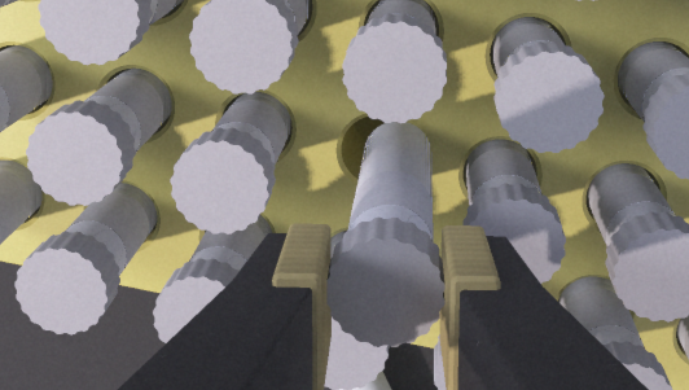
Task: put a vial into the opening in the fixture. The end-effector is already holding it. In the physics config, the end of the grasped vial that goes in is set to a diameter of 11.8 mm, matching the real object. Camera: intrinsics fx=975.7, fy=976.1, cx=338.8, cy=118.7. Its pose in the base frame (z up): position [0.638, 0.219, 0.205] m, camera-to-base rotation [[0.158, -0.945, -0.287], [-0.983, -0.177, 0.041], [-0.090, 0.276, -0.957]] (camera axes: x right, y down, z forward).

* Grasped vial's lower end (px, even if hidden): (398, 151)
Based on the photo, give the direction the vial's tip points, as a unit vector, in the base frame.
[0.01, 0.00, -1.00]
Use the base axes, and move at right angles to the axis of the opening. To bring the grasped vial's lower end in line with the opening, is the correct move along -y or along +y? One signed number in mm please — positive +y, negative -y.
3.6
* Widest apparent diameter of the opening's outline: 73 px
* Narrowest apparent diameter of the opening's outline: 69 px
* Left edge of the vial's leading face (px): (368, 147)
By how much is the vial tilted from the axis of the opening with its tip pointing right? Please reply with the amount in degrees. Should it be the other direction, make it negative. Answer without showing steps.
-0.2
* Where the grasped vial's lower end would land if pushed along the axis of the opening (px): (398, 151)
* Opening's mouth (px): (377, 151)
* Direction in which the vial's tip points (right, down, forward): [0.09, -0.28, 0.96]
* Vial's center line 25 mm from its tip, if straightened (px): (392, 202)
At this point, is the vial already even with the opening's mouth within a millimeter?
Yes
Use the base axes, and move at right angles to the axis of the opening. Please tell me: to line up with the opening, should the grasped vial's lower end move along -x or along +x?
-x
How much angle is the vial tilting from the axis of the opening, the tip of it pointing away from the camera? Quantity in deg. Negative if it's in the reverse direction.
-0.3
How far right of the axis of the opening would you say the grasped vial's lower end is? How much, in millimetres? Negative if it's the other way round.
3.6
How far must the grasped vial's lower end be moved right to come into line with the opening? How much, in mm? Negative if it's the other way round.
-3.6
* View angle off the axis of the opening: 18.2°
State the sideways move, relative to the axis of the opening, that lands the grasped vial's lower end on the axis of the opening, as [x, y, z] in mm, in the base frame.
[-0.8, 3.6, 0.0]
